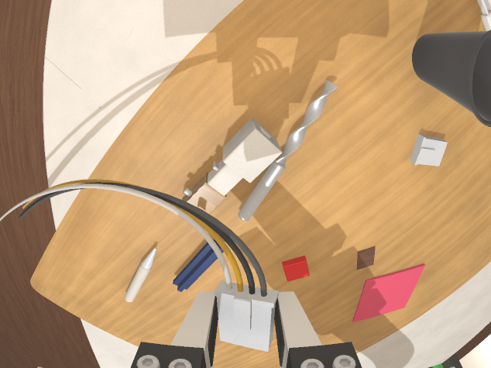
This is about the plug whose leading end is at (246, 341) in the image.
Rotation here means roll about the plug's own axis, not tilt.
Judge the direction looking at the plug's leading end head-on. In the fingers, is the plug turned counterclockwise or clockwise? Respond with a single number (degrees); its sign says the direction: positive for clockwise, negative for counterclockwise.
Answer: -17.9
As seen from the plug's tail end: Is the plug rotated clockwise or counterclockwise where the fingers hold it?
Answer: Clockwise
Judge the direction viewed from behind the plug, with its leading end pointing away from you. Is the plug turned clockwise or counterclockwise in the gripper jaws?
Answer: Clockwise
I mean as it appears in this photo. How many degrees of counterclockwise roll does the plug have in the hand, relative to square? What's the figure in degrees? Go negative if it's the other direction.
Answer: -17.9
